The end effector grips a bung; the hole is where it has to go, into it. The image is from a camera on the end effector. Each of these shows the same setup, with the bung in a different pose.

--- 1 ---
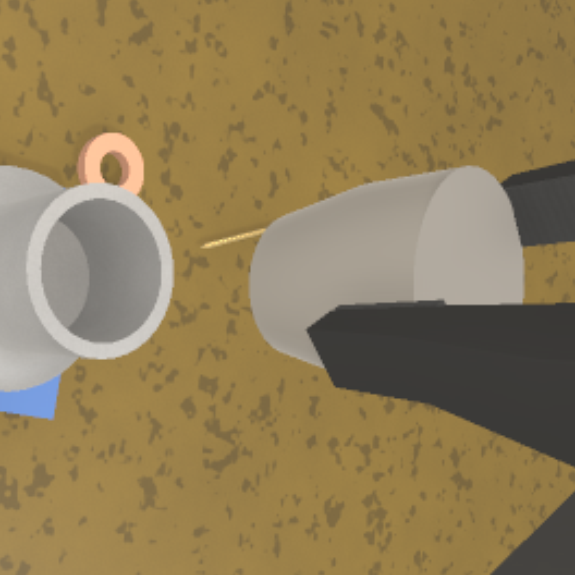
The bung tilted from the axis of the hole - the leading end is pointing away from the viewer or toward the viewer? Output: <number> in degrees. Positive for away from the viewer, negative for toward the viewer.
-9
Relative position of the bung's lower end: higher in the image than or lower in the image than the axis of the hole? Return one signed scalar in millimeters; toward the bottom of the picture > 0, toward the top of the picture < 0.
5
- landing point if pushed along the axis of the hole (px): (117, 292)

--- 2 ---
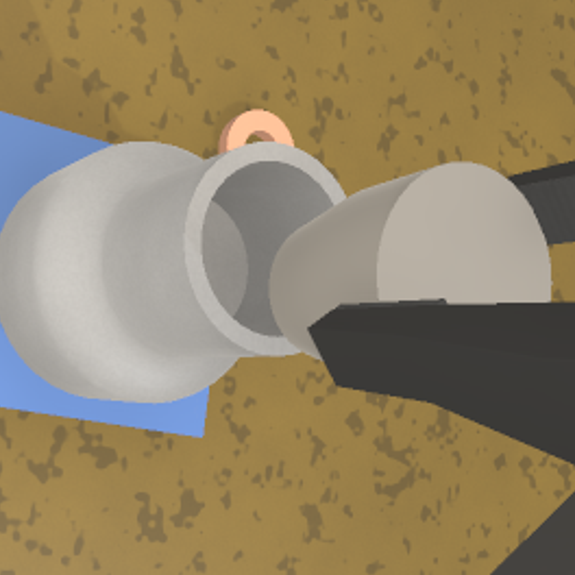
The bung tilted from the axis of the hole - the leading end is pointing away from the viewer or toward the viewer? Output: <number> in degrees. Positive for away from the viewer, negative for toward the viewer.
1
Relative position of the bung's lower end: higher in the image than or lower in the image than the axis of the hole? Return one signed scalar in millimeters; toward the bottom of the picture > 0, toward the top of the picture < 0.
8
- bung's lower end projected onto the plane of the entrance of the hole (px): (298, 293)

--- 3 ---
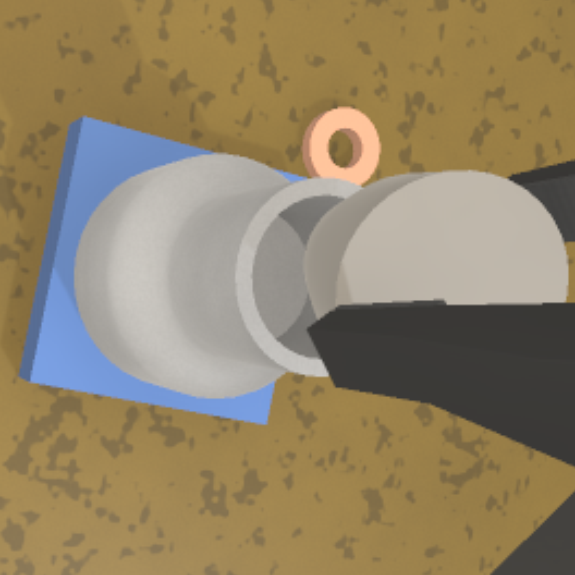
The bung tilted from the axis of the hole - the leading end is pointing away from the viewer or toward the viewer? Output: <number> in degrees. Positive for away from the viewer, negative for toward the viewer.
15
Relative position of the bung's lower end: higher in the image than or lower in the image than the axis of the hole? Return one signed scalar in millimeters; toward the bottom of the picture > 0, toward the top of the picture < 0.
-3
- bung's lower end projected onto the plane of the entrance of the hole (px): (318, 262)

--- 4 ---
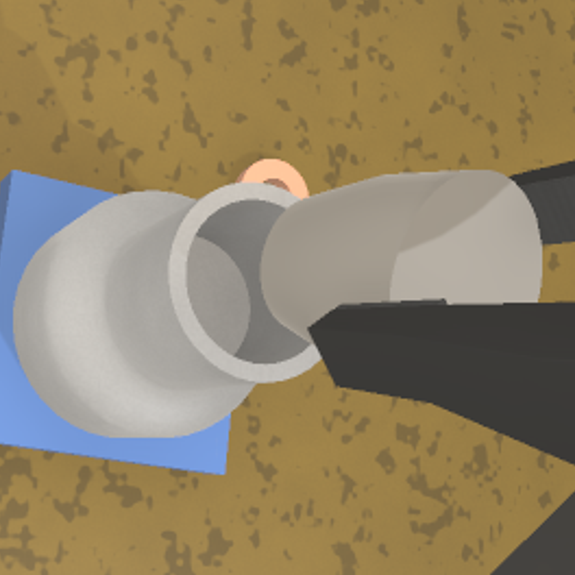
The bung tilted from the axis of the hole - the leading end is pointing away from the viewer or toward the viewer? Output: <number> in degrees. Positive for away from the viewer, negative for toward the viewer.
-6
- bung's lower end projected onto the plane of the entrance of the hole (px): (261, 280)

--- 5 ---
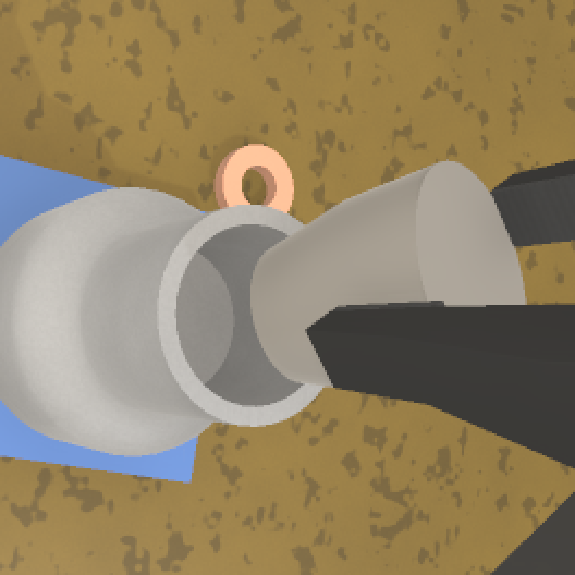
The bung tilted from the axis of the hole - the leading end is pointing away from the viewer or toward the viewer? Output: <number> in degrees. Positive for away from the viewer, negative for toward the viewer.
-19
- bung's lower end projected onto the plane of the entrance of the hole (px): (272, 314)

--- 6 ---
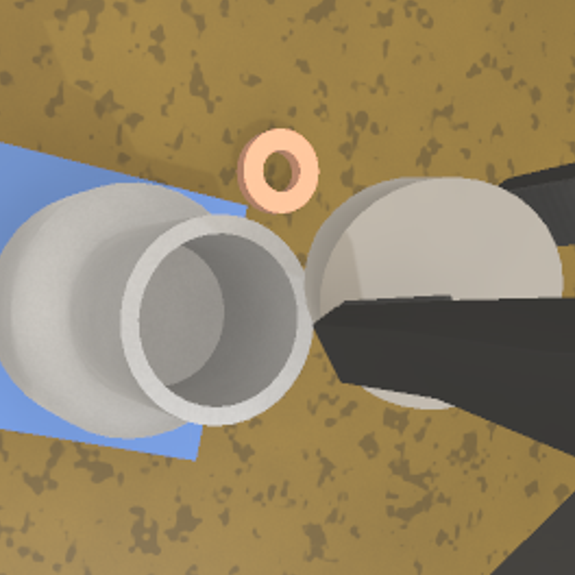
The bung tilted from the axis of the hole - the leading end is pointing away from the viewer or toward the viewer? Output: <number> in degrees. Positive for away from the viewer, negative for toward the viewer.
19
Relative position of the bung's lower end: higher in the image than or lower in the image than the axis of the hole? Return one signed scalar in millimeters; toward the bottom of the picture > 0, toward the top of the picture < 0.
-11
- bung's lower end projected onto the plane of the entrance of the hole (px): (333, 263)
